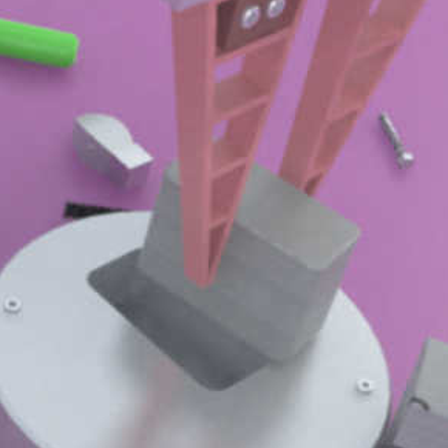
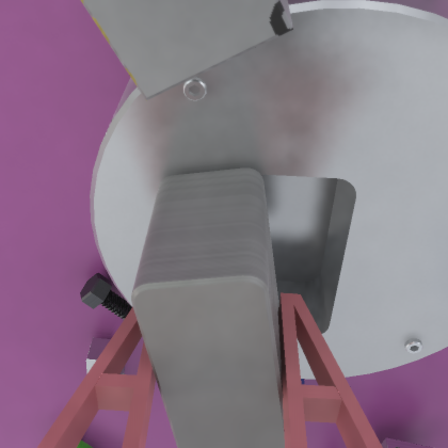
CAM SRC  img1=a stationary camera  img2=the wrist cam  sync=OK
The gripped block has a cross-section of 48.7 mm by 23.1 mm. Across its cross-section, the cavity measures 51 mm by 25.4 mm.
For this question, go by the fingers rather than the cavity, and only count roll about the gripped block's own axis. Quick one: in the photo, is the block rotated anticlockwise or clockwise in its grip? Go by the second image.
It's rotated anticlockwise in its grip.
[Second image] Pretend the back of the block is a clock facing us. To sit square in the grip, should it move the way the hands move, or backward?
It should move the way the hands move, 10°.
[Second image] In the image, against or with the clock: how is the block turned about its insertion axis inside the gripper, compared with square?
against the clock
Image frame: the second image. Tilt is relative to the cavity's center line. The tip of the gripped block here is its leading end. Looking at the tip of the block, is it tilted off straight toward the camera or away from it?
Away
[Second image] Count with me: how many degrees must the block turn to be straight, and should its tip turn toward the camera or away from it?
2 degrees, toward the camera.
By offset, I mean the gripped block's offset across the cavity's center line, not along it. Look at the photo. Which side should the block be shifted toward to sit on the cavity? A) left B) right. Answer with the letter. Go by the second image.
B
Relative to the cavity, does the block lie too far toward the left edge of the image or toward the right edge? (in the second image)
It lies too far toward the left edge.
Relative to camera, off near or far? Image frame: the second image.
Near
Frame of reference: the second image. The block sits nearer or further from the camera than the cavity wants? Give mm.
Nearer, 4 mm.
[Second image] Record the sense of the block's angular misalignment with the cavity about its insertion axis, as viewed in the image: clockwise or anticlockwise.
anticlockwise
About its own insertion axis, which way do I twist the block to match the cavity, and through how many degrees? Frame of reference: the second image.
Clockwise, through 10 degrees.
